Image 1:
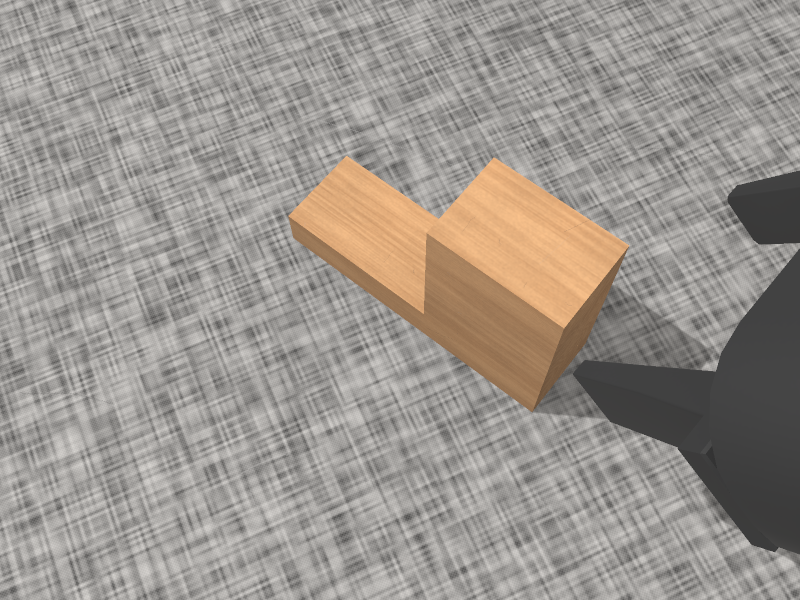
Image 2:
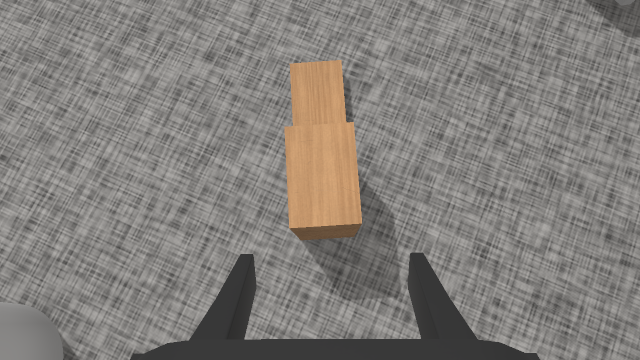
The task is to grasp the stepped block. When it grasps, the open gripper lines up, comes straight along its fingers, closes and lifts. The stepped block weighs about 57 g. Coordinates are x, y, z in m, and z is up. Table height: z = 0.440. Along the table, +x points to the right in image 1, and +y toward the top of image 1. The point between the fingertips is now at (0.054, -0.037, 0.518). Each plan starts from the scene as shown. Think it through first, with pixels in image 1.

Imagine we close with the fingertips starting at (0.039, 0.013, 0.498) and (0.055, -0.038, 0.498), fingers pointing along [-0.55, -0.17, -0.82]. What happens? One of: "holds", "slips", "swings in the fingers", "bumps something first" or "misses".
Open fingertips: (576, 157) and (658, 335)
Their height above the table: 0.058 m
Way in: clear.
The fingers overlap it by 0.004 m from their tips.
They meet a corner or a slope.
That's too steep for friction to hold.
Answer: slips

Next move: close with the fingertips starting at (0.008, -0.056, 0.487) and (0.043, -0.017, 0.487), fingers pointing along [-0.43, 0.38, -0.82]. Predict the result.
Open fingertips: (460, 424) and (591, 278)
Their height above the table: 0.047 m
Way in: a finger hits the stepped block at (619, 257).
Answer: A finger hits the stepped block on the way in.

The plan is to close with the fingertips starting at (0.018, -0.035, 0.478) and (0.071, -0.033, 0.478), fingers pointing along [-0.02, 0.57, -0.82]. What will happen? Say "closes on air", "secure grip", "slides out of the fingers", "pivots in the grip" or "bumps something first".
Open fingertips: (496, 358) and (698, 350)
Their height above the table: 0.038 m
Way in: clear.
The fingers overlap it by 0.015 m from their tips.
They meet a corner or a slope.
That's too steep for friction to hold.
Answer: slides out of the fingers

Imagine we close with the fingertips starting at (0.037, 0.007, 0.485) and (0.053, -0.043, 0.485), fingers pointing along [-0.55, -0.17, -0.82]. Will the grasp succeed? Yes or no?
Open fingertips: (562, 201) and (640, 375)
Their height above the table: 0.045 m
Way in: clear.
The fingers overlap it by 0.016 m from their tips.
They meet a corner or a slope.
That's too steep for friction to hold.
Answer: No

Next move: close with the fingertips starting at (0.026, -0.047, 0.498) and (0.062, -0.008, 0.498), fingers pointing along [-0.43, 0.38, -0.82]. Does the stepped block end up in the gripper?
Open fingertips: (540, 374) and (670, 227)
Their height above the table: 0.058 m
Way in: clear.
The fingers overlap it by 0.004 m from their tips.
Width at the pads: 0.027 m
Once gripped, the pads press on it head-on.
Weight: about 57 g
Center of mass: (482, 281)
The pads can hold that.
Answer: Yes.
